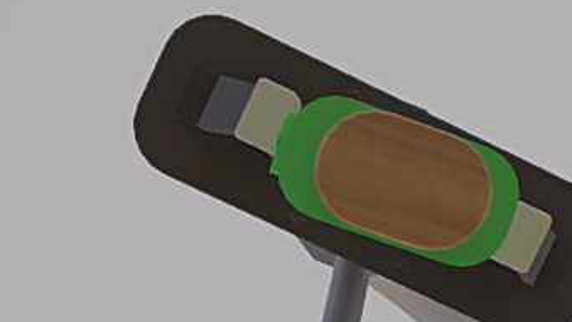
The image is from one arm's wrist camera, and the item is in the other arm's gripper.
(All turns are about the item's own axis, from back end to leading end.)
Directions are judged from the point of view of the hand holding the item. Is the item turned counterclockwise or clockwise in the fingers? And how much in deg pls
Clockwise, 6.1 degrees
